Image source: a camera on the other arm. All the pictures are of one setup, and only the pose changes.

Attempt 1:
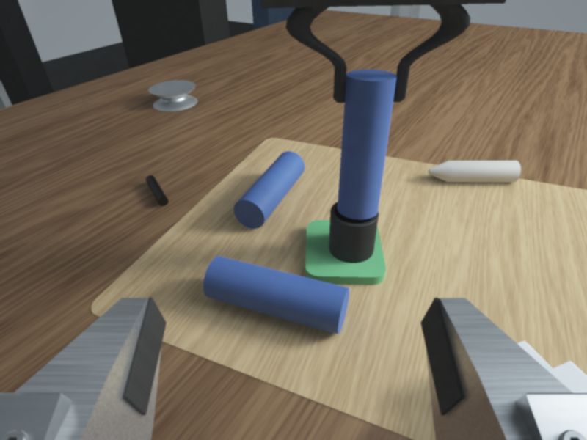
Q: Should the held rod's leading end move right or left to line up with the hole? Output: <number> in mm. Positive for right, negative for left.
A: -2
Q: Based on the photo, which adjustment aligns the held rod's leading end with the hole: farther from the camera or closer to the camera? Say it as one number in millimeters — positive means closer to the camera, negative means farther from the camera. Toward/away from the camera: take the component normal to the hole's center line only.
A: 1

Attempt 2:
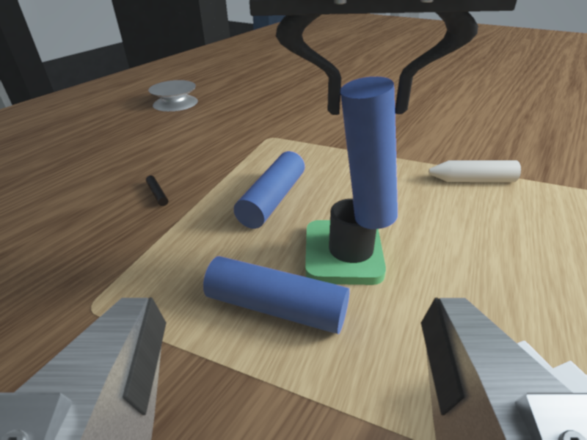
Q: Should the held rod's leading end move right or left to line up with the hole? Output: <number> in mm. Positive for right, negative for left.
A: -13
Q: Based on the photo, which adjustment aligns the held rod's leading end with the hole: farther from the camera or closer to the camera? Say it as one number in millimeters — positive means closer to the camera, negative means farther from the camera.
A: -5

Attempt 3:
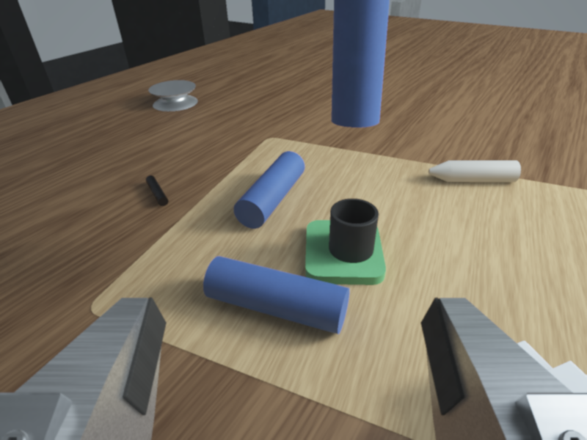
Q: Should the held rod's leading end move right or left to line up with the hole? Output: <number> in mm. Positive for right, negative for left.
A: 4

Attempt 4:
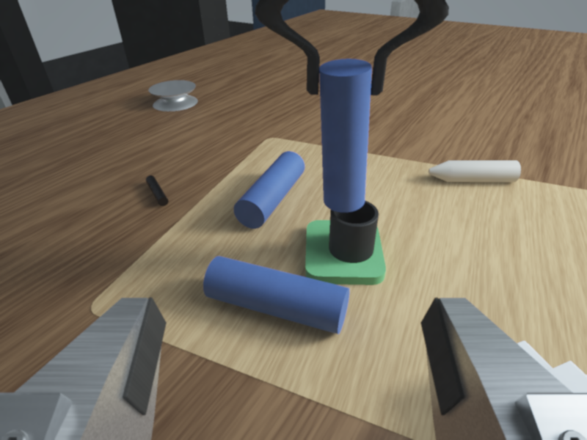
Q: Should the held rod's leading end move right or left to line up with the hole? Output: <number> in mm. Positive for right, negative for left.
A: 7
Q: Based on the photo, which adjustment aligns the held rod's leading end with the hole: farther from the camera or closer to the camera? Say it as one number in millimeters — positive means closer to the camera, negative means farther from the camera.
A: 0

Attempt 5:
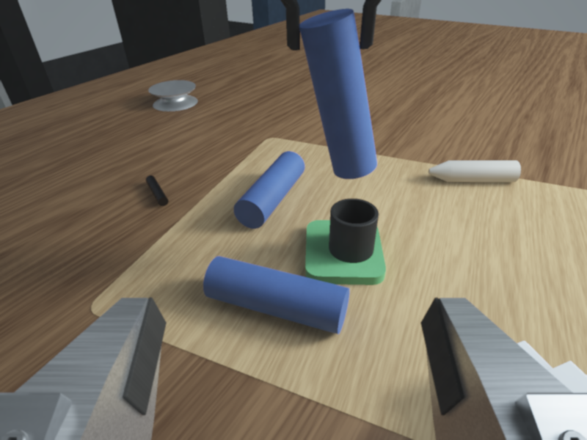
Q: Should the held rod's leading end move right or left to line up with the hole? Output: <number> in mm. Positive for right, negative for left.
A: 2
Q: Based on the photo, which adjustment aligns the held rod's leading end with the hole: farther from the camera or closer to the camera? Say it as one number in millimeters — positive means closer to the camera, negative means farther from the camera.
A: -1
